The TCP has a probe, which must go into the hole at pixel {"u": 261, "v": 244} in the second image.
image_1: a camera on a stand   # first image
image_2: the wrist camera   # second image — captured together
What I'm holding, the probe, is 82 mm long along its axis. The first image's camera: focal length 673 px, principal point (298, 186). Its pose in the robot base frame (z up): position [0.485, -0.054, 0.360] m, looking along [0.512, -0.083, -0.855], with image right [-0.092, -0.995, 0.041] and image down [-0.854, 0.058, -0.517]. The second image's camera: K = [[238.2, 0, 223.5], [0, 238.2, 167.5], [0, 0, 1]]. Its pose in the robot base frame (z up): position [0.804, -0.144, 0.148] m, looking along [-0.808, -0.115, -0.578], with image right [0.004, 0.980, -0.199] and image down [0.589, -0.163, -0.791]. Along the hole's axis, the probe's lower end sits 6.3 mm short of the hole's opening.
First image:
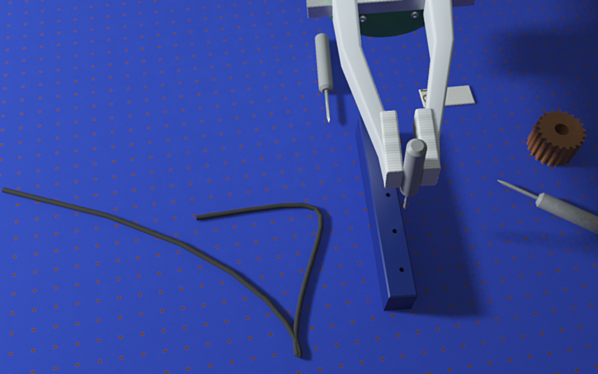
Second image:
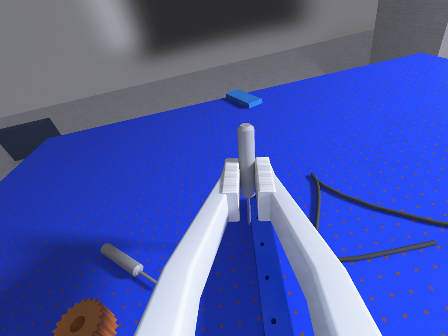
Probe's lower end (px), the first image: (405, 209)
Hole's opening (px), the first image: (388, 194)
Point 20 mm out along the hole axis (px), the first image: (393, 178)
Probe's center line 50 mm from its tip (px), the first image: (412, 173)
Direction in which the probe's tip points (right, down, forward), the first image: [0.07, 0.42, 0.90]
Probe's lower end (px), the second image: (249, 224)
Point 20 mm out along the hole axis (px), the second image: (258, 226)
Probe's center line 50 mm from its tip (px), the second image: (247, 170)
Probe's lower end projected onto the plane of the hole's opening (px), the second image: (250, 230)
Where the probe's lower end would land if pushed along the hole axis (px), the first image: (403, 214)
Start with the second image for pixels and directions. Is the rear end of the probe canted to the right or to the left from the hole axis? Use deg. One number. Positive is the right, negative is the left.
7
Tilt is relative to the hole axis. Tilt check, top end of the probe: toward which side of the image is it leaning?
Right
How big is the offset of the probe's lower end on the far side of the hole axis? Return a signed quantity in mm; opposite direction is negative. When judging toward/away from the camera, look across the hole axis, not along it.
14.8
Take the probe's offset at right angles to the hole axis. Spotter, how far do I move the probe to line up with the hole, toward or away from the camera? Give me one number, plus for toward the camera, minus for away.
+14.8 mm
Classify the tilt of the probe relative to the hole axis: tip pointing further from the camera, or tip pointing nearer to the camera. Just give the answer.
Nearer
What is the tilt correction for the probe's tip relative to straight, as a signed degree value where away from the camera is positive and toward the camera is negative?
+5°
